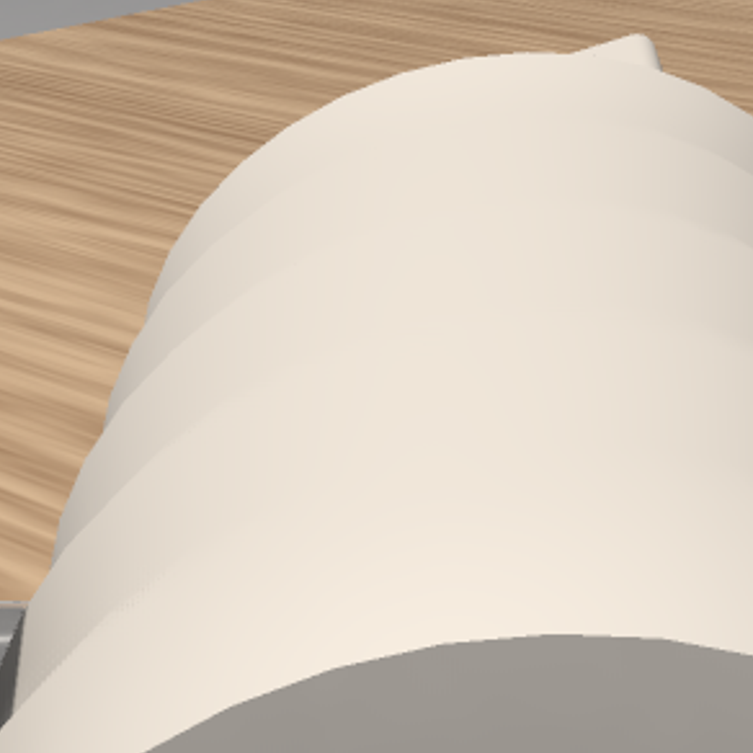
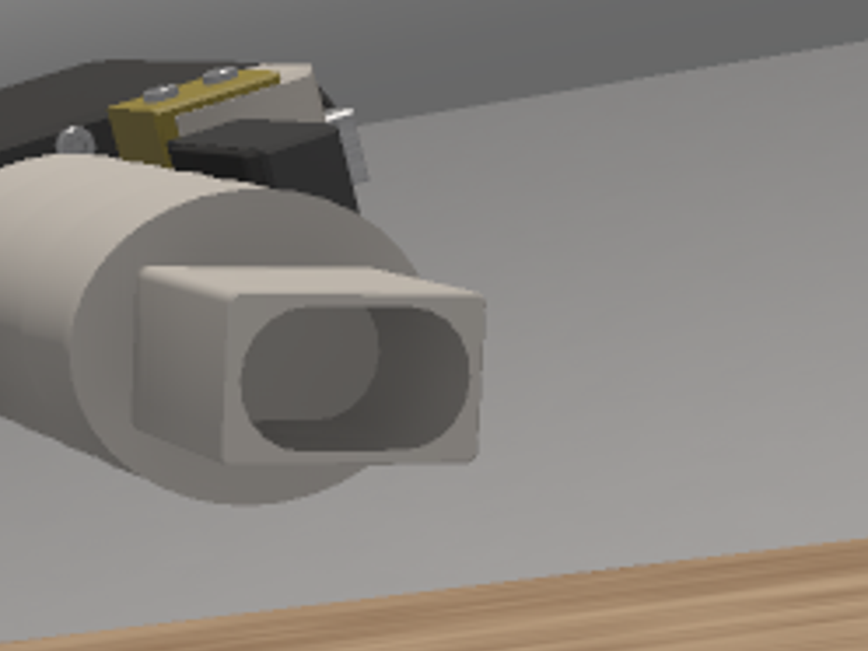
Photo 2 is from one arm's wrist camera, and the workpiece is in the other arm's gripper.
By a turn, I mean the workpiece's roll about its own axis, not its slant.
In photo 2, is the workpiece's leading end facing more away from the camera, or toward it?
Toward

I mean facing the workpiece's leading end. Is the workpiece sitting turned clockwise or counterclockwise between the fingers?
Clockwise

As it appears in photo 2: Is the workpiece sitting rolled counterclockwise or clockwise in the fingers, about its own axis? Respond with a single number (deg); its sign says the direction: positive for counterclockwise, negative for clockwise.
-18
